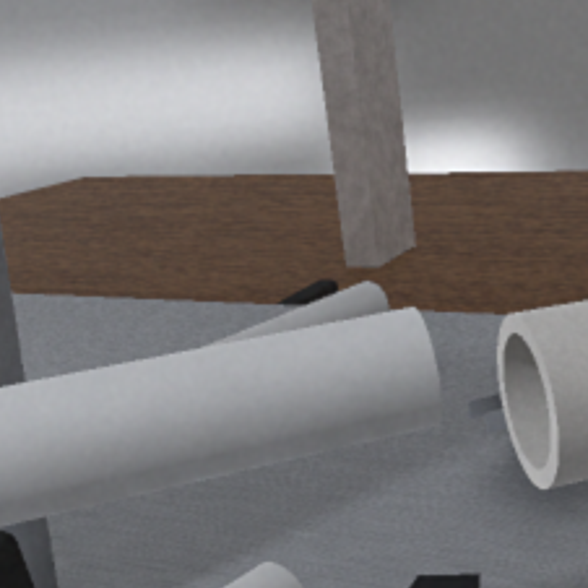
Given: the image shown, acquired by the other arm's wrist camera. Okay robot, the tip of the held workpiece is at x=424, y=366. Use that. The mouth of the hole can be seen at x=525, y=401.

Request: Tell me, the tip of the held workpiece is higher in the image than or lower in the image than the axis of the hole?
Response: Higher
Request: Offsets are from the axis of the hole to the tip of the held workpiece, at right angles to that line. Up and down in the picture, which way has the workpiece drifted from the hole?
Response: Up
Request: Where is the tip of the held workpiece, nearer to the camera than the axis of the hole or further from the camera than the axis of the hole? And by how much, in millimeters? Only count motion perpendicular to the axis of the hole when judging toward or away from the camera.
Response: Further, 17.4 mm
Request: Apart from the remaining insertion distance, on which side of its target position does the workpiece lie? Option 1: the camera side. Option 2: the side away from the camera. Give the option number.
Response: 2
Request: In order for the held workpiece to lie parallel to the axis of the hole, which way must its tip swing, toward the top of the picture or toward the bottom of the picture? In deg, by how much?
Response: Down, 2°
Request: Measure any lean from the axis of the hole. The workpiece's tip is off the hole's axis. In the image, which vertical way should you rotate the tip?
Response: Down
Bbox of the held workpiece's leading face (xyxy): [409, 307, 442, 425]
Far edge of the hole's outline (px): x=507, y=402
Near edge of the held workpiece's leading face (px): x=436, y=362
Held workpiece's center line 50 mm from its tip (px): x=113, y=432
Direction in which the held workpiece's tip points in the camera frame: [0.94, -0.19, 0.27]
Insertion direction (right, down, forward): [0.95, -0.17, 0.28]
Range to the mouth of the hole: 14.5 cm
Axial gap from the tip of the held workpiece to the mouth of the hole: 11.2 mm
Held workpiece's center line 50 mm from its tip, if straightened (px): x=111, y=424
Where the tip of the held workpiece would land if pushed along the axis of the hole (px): x=487, y=354
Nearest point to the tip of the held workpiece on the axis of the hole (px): x=456, y=415
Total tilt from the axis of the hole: 2°
